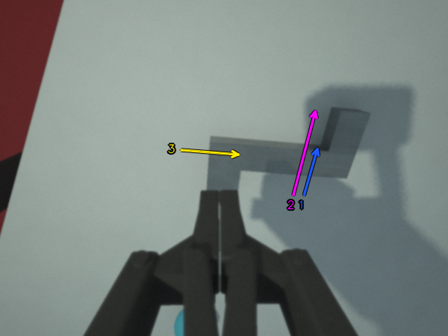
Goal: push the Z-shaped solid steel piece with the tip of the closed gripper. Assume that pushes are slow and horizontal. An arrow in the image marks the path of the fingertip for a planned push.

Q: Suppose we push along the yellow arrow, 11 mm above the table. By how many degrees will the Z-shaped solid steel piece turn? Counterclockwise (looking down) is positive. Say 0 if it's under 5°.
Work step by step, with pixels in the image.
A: The push goes from (181, 150) to (238, 154).
In the image, it goes mostly right.
The center of mass is at (278, 157).
The push's line passes through the center of mass.
Pushing right, through the center of mass, slides it with almost no turn.
Answer: 0
